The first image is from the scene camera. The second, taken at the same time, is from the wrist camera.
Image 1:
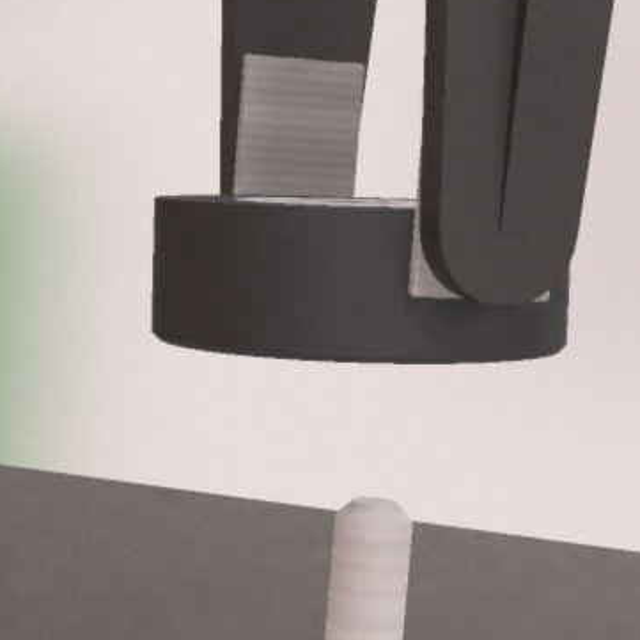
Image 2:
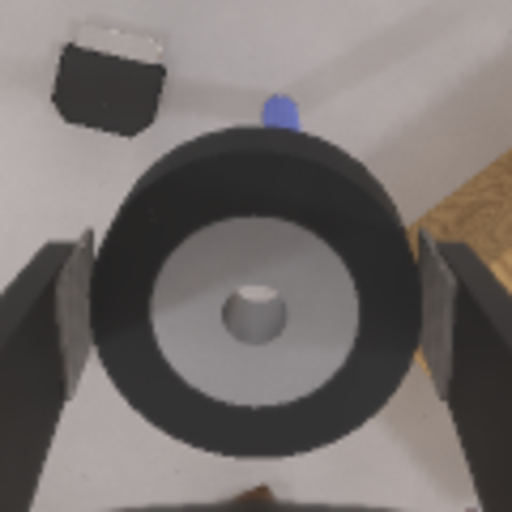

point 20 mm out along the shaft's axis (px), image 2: (300, 271)
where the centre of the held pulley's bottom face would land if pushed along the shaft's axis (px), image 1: (345, 490)
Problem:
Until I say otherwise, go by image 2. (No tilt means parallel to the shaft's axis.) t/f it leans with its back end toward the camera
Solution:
false
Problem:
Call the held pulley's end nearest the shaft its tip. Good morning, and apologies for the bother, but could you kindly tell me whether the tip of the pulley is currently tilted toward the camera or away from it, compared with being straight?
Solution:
Toward
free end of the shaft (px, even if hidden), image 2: (295, 236)
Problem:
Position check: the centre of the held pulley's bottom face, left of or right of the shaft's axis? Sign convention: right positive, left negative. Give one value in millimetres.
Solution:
-7
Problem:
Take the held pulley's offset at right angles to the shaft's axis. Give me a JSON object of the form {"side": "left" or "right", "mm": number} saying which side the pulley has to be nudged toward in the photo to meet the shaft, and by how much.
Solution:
{"side": "right", "mm": 7}
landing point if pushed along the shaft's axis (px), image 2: (258, 240)
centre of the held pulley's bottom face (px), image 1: (357, 342)
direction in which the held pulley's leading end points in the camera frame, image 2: [0.04, -0.35, 0.94]
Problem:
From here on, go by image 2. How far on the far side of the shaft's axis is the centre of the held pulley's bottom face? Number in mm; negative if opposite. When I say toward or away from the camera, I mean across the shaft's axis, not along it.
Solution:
0
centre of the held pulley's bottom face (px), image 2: (258, 273)
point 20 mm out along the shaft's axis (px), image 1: (389, 340)
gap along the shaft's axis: 19 mm
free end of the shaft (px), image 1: (375, 501)
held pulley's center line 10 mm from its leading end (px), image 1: (360, 262)
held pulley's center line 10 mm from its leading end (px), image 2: (256, 296)
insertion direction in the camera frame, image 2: [0.00, -0.31, 0.95]
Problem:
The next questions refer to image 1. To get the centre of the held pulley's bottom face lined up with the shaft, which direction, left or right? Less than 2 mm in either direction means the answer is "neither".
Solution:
right
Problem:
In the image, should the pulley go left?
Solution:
No
